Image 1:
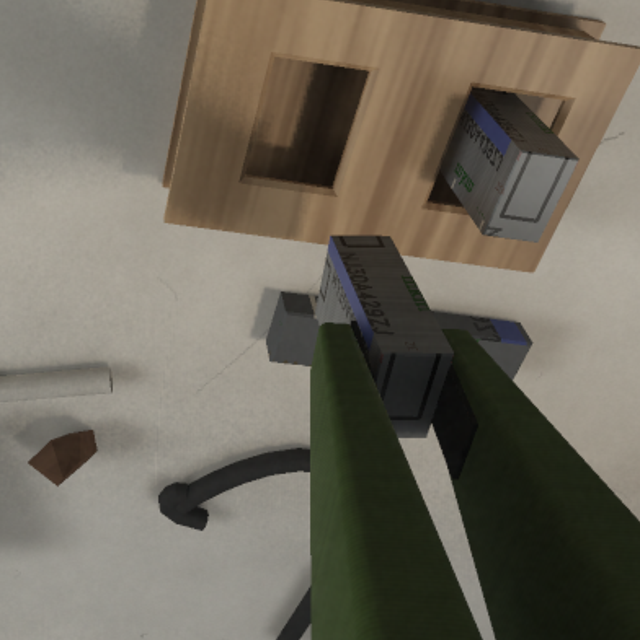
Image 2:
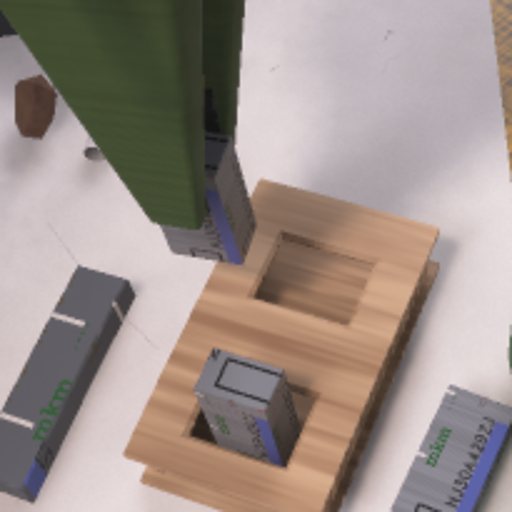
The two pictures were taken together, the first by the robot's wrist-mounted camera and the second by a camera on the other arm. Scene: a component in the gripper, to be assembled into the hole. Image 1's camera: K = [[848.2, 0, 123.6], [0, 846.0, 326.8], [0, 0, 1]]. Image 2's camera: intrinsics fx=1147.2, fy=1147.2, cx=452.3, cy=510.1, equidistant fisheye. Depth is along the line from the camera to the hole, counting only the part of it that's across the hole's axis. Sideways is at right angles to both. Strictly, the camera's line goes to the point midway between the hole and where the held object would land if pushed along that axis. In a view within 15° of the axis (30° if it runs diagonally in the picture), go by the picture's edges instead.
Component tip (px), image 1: [351, 274]
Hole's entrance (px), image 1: [306, 128]
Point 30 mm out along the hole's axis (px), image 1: [335, 201]
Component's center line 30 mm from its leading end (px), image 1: [397, 380]
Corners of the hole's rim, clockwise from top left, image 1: [275, 58], [372, 73], [334, 191], [245, 179]
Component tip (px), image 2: [214, 239]
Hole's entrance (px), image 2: [313, 278]
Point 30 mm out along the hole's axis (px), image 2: [300, 206]
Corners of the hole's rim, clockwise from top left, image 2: [282, 235], [375, 261], [347, 324], [252, 295]
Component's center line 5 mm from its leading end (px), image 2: [210, 227]
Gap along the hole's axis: 22.4 mm
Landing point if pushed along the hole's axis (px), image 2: [230, 291]
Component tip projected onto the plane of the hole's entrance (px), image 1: [328, 215]
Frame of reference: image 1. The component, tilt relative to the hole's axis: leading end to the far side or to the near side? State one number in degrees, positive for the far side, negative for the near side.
-1
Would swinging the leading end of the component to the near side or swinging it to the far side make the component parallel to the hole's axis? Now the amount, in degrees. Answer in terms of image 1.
Far side, 1°
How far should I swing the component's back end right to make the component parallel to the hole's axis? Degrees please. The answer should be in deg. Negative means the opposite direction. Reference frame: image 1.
-2
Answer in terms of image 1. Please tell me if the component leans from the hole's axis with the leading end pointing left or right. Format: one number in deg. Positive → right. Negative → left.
-2
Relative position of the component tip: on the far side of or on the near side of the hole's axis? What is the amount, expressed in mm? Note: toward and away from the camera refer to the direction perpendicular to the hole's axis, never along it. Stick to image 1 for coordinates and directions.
Far side, 19.7 mm
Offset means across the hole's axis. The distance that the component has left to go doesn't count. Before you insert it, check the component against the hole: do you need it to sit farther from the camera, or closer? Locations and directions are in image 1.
Closer
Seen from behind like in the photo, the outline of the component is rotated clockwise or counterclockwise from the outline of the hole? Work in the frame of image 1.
counterclockwise
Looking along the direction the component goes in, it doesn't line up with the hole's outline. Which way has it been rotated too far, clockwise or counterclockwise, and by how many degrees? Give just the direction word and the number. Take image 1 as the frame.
counterclockwise 7
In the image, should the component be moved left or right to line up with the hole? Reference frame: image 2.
Right
